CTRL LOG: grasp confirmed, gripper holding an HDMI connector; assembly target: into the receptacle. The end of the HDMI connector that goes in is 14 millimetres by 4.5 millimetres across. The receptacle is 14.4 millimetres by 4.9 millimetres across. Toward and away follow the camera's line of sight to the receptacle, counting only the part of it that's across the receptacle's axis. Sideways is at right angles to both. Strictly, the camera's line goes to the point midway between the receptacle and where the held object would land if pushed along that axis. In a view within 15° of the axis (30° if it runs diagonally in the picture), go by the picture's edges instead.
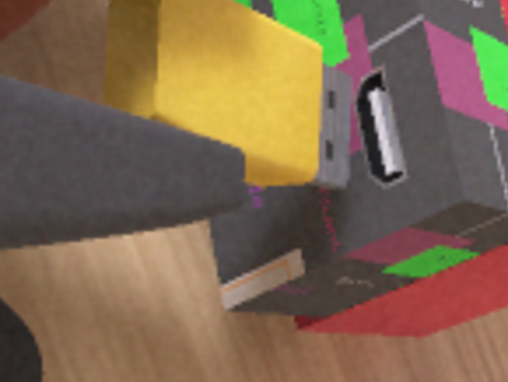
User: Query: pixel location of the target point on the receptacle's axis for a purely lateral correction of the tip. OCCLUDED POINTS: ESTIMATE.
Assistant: (360, 124)
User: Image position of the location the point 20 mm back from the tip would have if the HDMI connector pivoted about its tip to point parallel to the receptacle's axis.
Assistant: (214, 97)
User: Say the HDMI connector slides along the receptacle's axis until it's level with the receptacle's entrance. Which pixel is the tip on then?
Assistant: (354, 140)
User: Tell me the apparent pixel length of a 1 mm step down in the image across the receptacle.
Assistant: 8.1
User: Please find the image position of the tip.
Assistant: (336, 134)
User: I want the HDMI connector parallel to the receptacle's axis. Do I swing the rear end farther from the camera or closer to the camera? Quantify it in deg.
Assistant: 4° farther
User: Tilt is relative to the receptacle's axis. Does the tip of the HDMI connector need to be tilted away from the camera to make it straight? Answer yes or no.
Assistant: no
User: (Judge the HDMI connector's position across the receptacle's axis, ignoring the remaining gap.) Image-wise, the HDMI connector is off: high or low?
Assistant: Low
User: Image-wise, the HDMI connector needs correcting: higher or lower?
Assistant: Higher
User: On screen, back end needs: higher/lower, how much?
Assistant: Lower, 3°
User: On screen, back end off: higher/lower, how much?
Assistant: Higher, 3°
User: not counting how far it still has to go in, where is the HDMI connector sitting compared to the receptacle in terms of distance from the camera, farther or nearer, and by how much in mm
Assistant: farther, 3.3 mm
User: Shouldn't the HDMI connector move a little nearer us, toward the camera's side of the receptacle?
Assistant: Yes
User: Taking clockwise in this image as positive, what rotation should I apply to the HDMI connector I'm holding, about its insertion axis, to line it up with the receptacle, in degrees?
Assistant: -17°
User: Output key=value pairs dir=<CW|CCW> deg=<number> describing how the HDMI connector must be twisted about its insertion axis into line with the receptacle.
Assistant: dir=CCW deg=17
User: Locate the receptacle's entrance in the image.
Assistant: (377, 130)
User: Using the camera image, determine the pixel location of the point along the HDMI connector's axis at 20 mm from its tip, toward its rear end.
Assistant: (224, 91)
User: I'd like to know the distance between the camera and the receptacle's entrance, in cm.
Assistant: 12.3 cm
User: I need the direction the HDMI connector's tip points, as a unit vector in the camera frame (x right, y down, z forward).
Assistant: [0.54, 0.02, 0.84]
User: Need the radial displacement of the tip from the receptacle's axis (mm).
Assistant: 3.9
